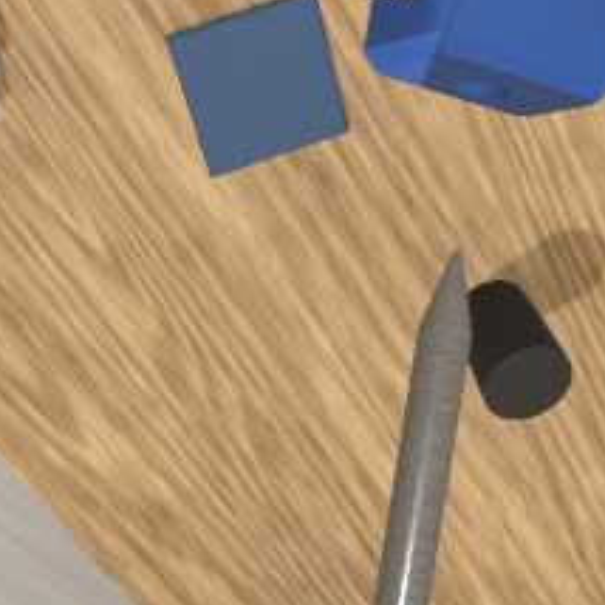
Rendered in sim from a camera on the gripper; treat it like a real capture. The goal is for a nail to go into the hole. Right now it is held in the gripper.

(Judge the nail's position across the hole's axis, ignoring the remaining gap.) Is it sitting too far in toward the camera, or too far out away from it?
Too far in toward the camera
